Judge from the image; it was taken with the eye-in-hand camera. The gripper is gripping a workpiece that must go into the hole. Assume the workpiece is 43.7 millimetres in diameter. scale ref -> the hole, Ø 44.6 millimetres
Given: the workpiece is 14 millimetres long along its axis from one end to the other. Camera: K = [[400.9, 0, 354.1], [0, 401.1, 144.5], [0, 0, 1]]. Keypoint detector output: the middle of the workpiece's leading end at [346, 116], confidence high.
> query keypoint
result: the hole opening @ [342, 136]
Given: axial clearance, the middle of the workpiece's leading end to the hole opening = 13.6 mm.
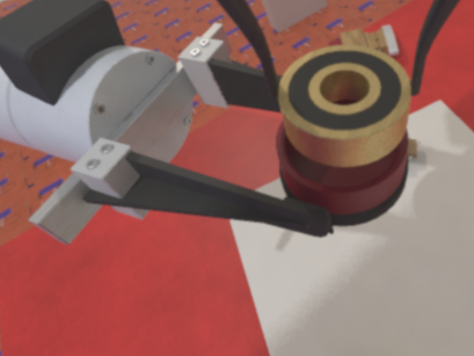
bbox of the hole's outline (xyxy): [284, 94, 399, 185]
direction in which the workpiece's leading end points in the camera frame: [0.01, 0.61, 0.79]
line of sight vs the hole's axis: 39.0°
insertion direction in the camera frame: [0.01, 0.61, 0.79]
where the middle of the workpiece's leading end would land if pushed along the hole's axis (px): [347, 139]
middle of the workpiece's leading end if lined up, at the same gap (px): [340, 112]

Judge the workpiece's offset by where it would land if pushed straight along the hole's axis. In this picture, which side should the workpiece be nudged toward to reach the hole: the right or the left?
It should be nudged toward the left.

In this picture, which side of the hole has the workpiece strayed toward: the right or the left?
It has strayed toward the right.

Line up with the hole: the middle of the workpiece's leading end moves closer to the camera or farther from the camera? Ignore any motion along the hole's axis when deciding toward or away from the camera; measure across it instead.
farther
